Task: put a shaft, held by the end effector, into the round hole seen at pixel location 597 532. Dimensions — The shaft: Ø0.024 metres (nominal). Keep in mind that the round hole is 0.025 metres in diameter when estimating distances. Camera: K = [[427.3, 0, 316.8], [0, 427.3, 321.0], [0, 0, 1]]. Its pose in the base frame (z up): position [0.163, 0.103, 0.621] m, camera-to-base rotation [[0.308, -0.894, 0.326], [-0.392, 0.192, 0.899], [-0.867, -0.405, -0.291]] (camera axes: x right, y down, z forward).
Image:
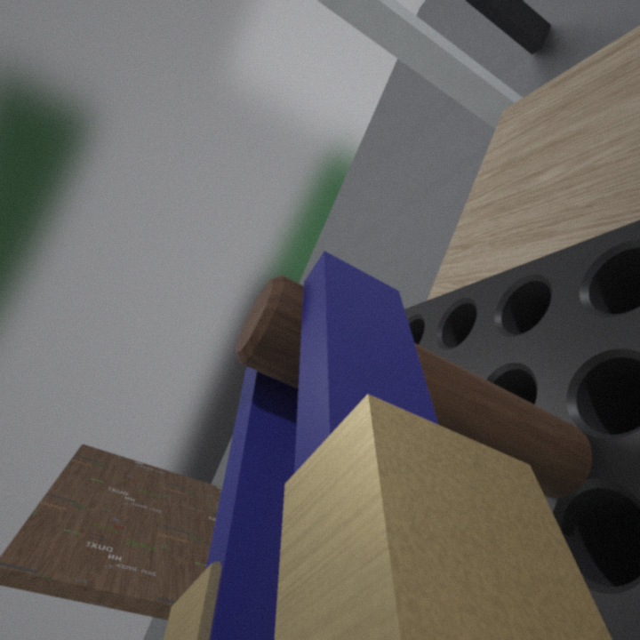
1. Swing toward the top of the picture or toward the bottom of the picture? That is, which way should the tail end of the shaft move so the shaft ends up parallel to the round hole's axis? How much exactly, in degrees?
1 degree down
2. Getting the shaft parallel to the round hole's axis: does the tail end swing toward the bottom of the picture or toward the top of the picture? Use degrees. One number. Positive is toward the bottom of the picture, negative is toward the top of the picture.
1
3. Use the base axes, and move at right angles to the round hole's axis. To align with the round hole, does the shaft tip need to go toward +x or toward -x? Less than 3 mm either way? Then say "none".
-x
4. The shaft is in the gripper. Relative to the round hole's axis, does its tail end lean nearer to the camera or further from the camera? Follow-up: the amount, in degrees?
1 degree further
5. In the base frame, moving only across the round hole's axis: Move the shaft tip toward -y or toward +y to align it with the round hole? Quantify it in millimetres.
12.9 mm -y
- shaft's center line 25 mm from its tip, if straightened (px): [500, 434]
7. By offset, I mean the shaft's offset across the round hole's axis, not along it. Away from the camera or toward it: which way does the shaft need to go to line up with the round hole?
toward
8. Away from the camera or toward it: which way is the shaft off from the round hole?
away
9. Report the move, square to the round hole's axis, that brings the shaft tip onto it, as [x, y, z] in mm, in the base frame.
[-18.0, -12.9, 0.0]
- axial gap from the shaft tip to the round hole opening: 1.6 mm
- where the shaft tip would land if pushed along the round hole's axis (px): [562, 462]
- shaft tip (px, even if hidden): [559, 460]
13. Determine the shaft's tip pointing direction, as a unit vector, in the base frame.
[-0.02, 0.00, -1.00]
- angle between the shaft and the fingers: 91 degrees
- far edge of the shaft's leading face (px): [534, 451]
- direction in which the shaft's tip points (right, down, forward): [0.86, 0.43, 0.28]
